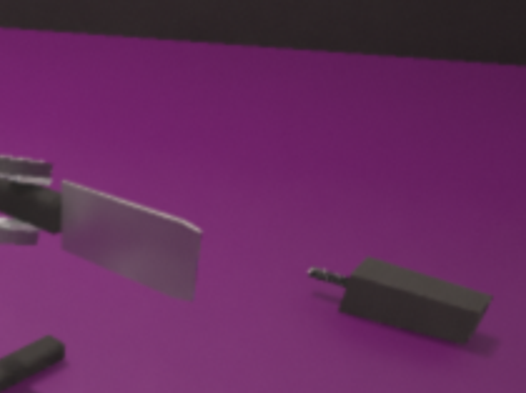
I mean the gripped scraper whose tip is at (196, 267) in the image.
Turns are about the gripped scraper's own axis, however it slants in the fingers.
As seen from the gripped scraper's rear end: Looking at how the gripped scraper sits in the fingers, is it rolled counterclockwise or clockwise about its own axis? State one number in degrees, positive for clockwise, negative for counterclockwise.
20
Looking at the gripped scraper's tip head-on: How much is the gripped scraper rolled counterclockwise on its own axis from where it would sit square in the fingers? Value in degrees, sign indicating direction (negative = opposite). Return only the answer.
20
